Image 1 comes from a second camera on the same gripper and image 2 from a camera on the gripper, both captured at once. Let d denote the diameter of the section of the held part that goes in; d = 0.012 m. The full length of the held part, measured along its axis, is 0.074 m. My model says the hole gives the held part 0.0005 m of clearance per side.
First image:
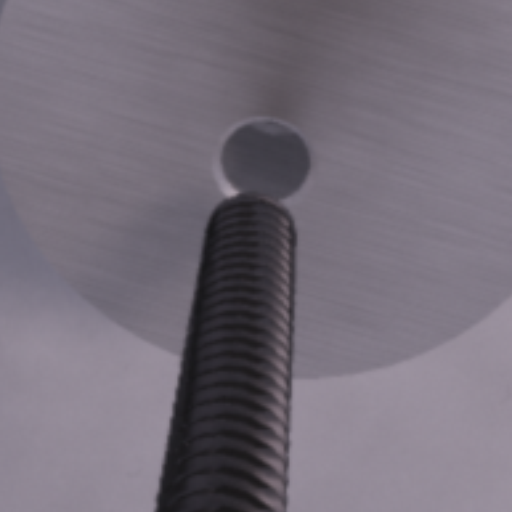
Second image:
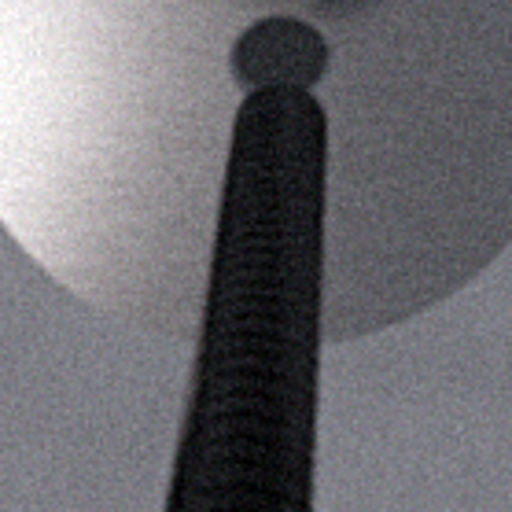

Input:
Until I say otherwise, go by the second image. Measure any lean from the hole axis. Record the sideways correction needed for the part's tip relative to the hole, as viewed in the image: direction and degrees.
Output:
Left, 3°
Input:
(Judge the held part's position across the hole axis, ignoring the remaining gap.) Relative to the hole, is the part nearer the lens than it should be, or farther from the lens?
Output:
Nearer
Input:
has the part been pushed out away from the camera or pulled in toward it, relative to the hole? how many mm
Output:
pulled in toward the camera, 1.0 mm
